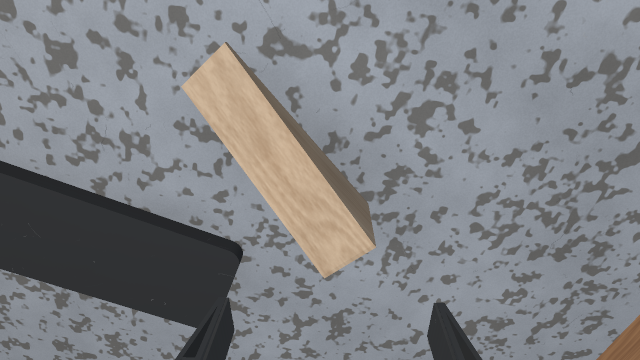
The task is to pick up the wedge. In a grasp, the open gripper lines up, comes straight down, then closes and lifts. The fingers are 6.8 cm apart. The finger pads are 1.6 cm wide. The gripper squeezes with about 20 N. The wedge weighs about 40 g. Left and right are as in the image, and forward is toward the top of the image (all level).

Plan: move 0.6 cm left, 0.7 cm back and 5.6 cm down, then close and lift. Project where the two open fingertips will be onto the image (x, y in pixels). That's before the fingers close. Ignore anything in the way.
[252, 232] and [386, 235]

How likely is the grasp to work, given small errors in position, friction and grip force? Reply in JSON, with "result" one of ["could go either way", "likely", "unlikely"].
{"result": "could go either way"}

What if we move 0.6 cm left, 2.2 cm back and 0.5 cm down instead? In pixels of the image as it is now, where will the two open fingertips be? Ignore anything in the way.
[227, 342] and [403, 348]

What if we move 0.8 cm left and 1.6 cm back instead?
[217, 344] and [402, 349]

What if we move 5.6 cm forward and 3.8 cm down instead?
[241, 124] and [426, 126]

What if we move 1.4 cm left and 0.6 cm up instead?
[186, 328] and [392, 334]

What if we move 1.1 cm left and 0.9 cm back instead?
[203, 331] and [393, 337]
